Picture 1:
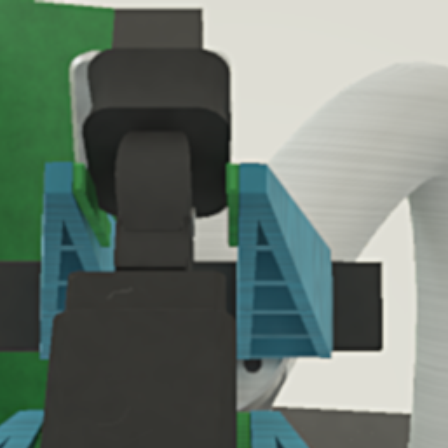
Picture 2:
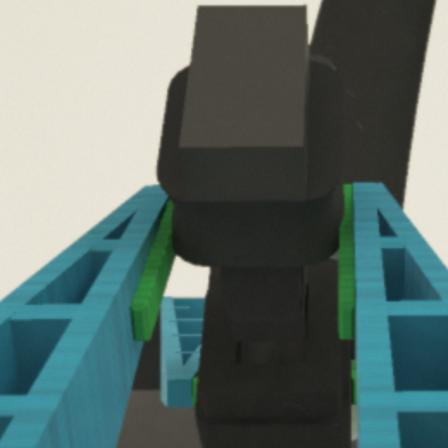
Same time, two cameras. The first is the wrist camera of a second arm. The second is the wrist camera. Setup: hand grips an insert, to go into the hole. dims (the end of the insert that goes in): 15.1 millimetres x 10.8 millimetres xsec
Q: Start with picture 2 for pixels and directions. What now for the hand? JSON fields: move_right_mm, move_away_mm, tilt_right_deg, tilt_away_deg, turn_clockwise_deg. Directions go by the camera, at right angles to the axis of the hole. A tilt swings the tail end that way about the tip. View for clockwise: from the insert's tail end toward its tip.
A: {"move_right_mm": 0.0, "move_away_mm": 0.0, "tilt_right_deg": 0, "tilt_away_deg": 0, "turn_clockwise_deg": 0}
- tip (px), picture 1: (153, 296)
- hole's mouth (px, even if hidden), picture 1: (152, 325)
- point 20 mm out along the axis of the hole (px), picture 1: (156, 218)
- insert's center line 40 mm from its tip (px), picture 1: (162, 101)
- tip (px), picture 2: (270, 303)
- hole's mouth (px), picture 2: (272, 322)
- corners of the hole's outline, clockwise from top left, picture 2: (240, 285), (308, 284), (306, 363), (235, 363)
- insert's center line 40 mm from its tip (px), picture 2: (251, 116)
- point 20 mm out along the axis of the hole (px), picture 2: (264, 243)
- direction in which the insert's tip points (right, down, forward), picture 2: [0.00, 0.63, 0.77]
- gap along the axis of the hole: 5 mm
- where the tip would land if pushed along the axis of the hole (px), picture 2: (272, 322)
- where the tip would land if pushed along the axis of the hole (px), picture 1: (152, 325)
